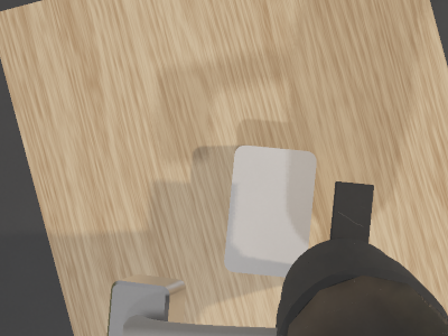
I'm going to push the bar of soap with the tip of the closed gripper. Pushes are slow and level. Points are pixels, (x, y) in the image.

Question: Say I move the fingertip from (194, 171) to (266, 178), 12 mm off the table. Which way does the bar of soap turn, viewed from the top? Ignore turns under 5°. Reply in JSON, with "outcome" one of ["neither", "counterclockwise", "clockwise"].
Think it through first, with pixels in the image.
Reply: In the image, it goes mostly right.
The center of mass is at (270, 209).
The push's line passes above the center of mass.
Pushing right, above the center of mass, turns it clockwise.
Answer: {"outcome": "clockwise"}
